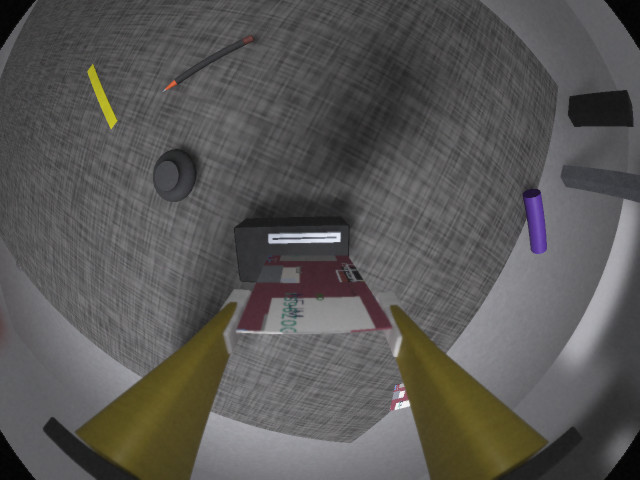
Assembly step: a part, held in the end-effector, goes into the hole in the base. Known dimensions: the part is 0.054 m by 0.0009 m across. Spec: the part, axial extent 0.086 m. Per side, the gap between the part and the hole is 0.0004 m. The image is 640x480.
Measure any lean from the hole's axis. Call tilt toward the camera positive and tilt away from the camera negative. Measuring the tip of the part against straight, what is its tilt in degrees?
-2°
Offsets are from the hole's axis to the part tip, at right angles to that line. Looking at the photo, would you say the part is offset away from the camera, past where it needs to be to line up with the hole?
Yes
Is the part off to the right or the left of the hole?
It's off to the right.
